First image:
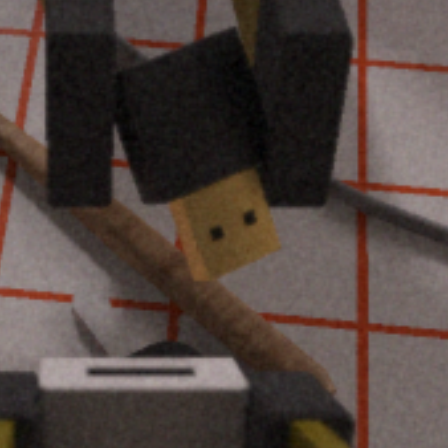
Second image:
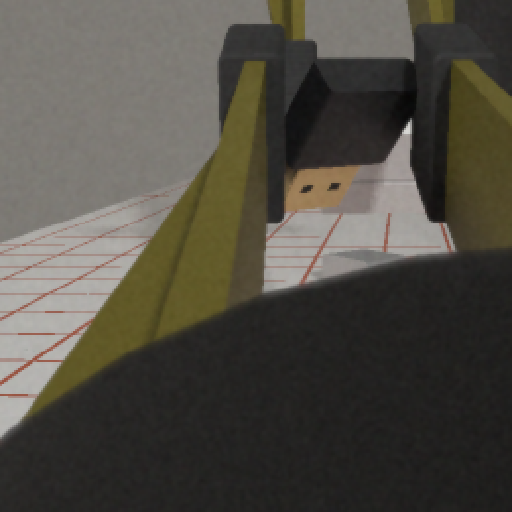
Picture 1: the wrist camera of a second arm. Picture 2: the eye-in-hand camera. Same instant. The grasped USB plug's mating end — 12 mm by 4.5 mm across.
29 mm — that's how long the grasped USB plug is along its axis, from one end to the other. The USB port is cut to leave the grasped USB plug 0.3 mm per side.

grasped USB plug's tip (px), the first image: (238, 265)
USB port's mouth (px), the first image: (140, 371)
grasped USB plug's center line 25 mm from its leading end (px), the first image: (179, 85)
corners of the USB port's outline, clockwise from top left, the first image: (85, 367), (193, 367), (197, 376), (86, 376)
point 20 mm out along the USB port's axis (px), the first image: (143, 193)
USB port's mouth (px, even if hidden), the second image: (376, 107)
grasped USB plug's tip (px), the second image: (303, 199)
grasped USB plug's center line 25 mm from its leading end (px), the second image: (361, 94)
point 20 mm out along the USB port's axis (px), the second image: (382, 27)
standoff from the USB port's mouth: 7.6 mm
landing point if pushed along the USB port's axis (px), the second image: (302, 228)
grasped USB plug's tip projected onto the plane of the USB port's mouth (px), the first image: (235, 320)
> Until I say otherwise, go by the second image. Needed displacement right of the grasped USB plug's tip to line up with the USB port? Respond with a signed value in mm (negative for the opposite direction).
+12.6
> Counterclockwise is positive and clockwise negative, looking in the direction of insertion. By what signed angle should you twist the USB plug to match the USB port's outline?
-23°
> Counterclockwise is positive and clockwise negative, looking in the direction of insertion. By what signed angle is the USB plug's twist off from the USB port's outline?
+23°
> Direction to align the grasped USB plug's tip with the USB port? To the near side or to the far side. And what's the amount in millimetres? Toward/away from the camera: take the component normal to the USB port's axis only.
far side, 32.3 mm
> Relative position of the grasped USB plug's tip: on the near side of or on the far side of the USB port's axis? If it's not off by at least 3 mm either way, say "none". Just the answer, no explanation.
near side
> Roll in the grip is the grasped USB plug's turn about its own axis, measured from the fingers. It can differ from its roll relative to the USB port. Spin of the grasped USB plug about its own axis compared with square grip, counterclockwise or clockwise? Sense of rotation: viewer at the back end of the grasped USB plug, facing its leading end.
counterclockwise
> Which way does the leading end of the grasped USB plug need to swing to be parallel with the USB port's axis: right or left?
right
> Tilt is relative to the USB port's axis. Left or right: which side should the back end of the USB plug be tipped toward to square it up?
Left
